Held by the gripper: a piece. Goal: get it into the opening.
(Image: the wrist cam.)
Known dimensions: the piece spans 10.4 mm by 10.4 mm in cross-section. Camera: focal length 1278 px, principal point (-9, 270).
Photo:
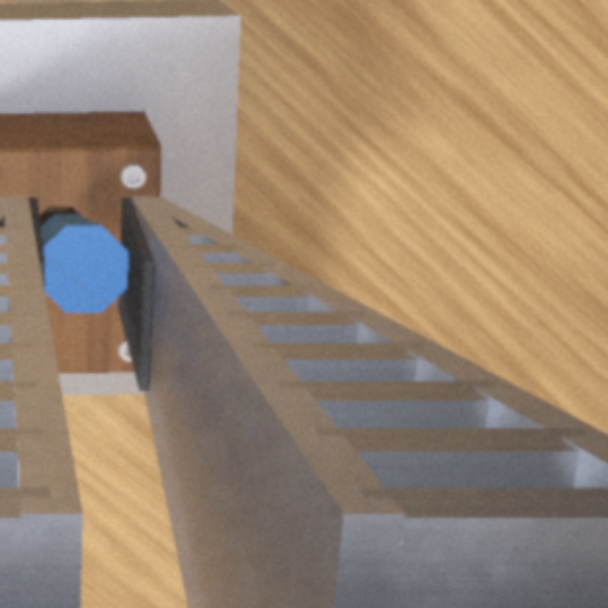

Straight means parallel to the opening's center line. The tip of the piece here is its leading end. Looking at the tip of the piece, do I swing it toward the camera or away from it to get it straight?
Toward

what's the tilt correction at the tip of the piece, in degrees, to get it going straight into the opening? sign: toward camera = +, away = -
+15°

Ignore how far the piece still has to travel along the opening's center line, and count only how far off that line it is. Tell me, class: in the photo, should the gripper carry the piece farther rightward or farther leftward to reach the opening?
It should carry it farther leftward.

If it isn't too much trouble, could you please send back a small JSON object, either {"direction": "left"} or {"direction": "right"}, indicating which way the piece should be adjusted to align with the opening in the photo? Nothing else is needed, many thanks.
{"direction": "left"}

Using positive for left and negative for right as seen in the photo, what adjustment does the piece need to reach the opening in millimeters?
+1 mm
